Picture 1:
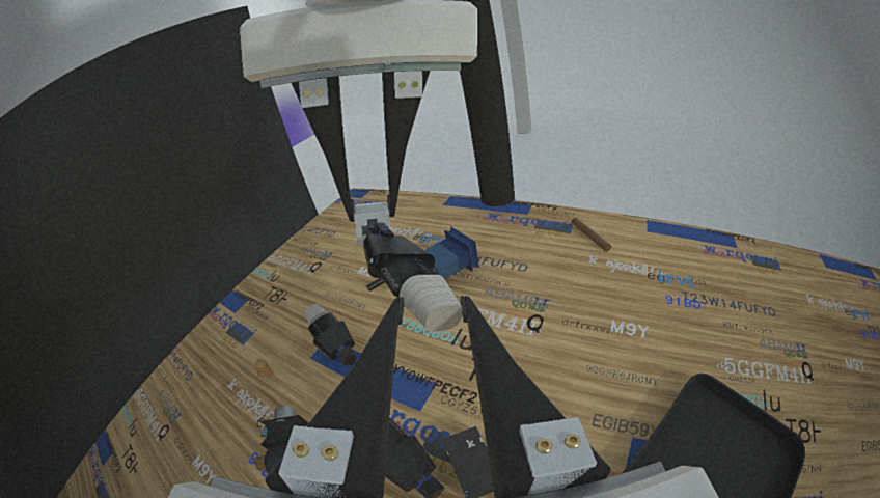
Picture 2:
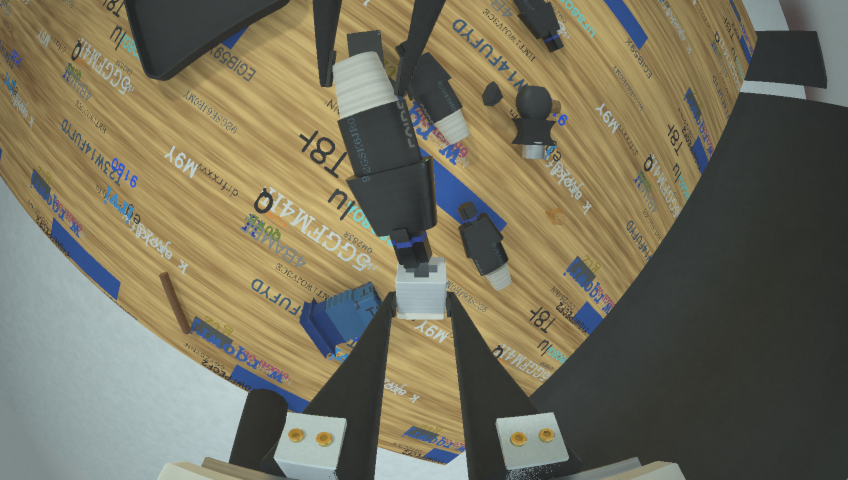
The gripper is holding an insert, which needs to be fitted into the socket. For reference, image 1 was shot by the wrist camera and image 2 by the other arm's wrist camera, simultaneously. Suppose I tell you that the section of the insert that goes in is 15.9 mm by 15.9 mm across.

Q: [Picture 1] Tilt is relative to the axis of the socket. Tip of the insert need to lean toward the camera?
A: No
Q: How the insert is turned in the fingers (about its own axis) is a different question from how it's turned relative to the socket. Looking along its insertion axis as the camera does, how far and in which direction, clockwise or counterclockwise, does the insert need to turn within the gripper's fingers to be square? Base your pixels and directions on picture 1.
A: It needs to turn 16.8° counterclockwise in the fingers.
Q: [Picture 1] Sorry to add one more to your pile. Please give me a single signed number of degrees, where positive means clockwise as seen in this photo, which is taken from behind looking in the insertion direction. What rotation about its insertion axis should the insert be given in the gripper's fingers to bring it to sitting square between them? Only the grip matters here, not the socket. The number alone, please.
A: -16.8
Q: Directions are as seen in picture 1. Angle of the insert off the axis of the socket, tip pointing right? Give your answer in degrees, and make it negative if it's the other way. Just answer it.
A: -15.4
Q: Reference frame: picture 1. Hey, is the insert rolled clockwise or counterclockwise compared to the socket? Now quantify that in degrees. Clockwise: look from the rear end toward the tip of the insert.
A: 15.3° clockwise
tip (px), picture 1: (377, 232)
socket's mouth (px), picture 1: (373, 229)
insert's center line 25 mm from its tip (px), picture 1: (389, 248)
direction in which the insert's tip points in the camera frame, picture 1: [-0.46, -0.45, 0.76]
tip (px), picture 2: (416, 260)
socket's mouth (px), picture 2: (421, 268)
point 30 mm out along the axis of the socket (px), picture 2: (421, 213)
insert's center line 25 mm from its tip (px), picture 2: (401, 214)
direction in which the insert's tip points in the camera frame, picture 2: [0.27, 0.88, 0.39]
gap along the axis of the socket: 4 mm
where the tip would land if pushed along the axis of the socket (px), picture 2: (416, 267)
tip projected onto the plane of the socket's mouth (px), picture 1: (376, 230)
